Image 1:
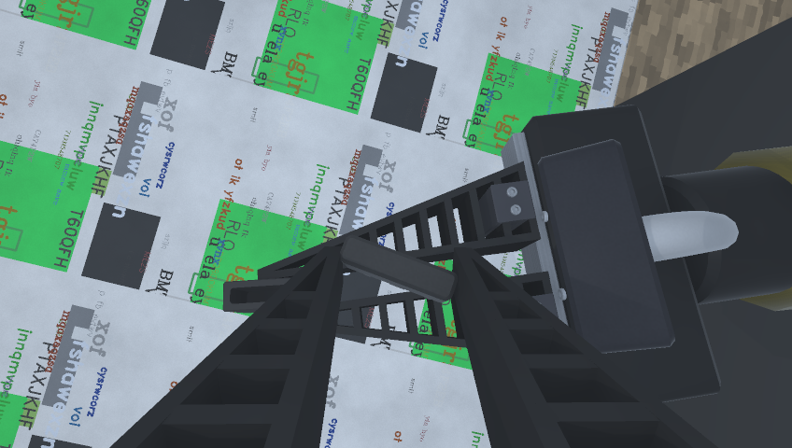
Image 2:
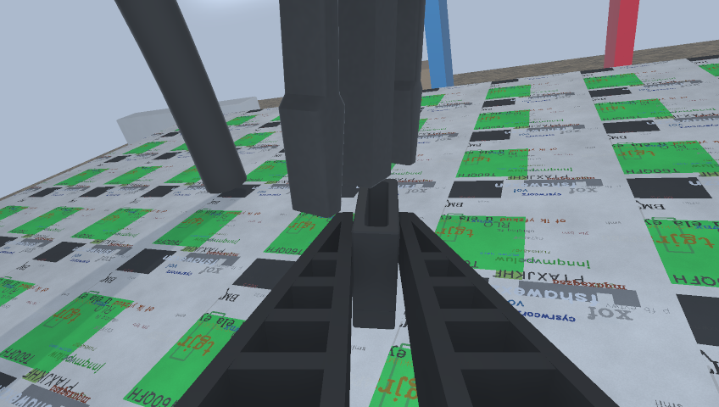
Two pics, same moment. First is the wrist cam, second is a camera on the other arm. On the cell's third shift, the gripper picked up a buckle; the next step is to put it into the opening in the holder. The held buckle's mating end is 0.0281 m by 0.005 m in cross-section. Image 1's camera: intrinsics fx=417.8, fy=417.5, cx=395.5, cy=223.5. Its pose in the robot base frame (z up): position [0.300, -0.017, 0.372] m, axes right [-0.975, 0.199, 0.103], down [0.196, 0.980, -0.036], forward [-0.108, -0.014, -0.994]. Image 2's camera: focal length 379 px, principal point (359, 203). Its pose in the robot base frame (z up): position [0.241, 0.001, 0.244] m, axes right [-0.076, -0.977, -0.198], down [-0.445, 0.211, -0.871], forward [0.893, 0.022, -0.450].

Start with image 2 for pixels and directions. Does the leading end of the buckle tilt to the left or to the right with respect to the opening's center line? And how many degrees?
0 degrees

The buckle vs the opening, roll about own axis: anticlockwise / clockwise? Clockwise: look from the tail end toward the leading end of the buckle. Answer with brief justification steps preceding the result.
Across its leading end, its midline runs from (348, 178) to (381, 184)
Matched to the opening, that would run from (346, 180) to (383, 181)
So it's rolled about 25° clockwise
Answer: Clockwise

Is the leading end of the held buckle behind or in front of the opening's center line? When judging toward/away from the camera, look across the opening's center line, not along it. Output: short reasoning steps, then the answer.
Image 2: leading end at (364, 181), opening at (377, 201)
Image 1: leading end at (399, 280), opening at (266, 293)
Let g be the gap along the axis, d the offset away from image 2's camera, and s the offset to the right in image 2
s ≈ -2.4 mm
In image 2 it looks 2.7 mm out along the axis: 0.9 g + 0.44 d + 0.01 s = 2.7
In image 1 it looks -41.9 mm out along the axis: 0.24 g + 0.91 d + 0.34 s = -41.9
Solving: g = 28.8 mm, d = -52.7 mm
Answer: In front

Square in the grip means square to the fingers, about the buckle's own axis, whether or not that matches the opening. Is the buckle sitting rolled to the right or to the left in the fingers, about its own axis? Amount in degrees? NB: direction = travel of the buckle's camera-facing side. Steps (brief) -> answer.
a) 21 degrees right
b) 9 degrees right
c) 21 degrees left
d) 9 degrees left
Across its leading end, its midline runs from (348, 178) to (381, 184)
Square in the fingers, that would run from (346, 180) to (383, 182)
So it's rolled about 21° to the left
Answer: c

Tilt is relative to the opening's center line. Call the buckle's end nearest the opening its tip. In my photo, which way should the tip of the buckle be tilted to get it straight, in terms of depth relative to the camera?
Away from the camera

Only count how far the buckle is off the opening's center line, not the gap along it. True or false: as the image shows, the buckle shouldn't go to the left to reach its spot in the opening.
True

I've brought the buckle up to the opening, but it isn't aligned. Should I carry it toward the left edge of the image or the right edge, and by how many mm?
The right edge, 2.4 mm

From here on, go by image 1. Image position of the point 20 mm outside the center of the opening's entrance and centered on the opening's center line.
(253, 290)

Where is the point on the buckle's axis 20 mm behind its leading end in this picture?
(398, 274)

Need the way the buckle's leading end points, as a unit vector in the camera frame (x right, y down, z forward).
[0.02, 0.22, 0.97]

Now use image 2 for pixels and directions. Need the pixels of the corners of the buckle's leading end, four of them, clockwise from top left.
(290, 209), (387, 157), (416, 161), (328, 218)

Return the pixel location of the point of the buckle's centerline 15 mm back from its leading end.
(366, 61)

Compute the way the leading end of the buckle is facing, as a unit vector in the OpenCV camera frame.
[-0.01, 0.93, 0.37]

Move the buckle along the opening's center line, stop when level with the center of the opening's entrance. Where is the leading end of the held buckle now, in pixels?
(364, 340)

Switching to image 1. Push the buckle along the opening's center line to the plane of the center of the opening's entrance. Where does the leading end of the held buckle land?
(394, 287)
